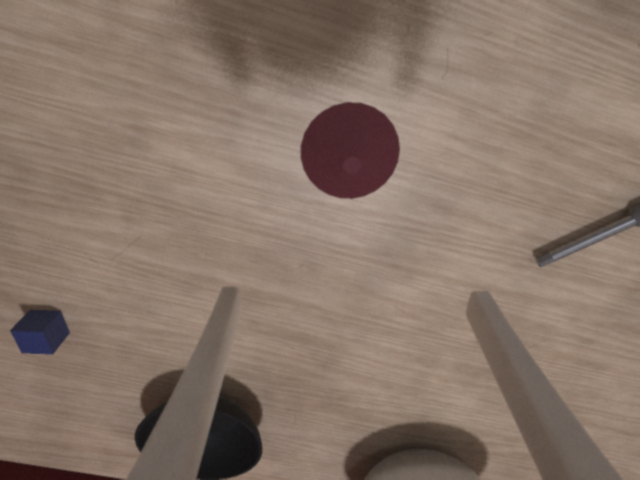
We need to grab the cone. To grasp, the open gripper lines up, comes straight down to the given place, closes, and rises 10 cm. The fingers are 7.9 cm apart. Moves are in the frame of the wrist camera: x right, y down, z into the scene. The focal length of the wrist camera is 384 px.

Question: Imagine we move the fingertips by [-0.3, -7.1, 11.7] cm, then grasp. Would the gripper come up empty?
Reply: Yes

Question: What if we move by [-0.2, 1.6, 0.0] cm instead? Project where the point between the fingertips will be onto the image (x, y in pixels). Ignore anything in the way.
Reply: [349, 347]

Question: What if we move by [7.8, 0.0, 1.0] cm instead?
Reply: [560, 296]

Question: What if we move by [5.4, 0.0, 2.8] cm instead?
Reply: [476, 289]

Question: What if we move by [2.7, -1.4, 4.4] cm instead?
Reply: [404, 255]

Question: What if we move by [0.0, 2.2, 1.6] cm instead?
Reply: [350, 350]

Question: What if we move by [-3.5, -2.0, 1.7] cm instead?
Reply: [262, 241]

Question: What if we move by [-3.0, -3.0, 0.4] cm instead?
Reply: [270, 214]
